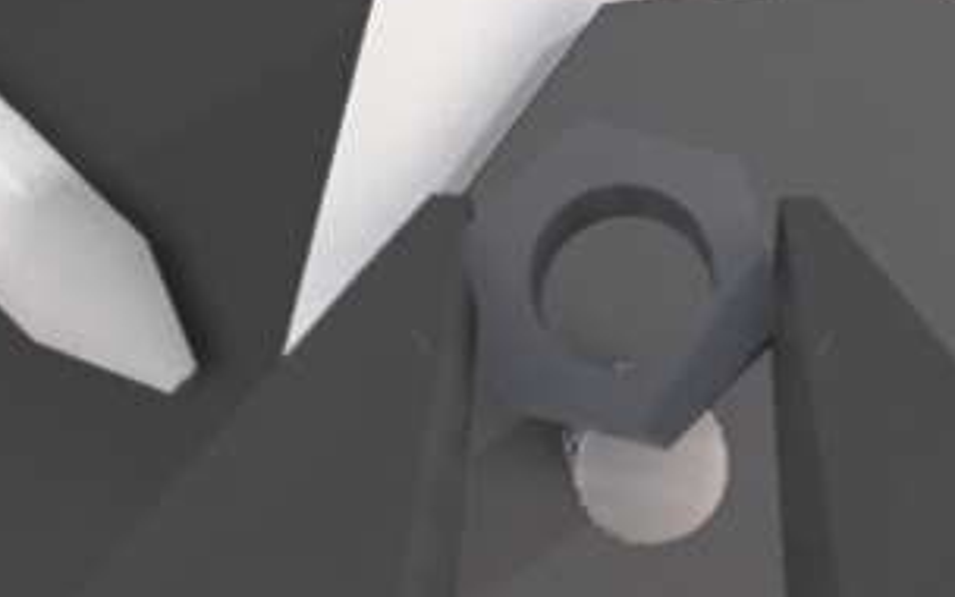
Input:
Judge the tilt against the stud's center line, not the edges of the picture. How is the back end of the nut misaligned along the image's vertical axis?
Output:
Tilted up
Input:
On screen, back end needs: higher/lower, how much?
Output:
Lower, 9.9°
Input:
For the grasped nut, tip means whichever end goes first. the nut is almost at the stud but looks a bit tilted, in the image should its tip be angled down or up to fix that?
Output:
its tip should be angled up.
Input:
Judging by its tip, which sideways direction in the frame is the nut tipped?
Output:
Right
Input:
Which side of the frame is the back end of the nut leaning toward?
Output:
Left
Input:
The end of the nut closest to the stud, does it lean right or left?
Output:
It leans right.
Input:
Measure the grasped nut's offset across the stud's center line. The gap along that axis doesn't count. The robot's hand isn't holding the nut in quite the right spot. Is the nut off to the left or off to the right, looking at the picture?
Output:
It's off to the left.
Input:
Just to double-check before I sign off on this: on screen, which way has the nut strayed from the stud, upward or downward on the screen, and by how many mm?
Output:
Upward, 12.6 mm
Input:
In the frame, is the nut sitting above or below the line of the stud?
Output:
Above
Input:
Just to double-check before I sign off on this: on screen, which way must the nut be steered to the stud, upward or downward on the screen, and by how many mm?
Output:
Downward, 12.6 mm
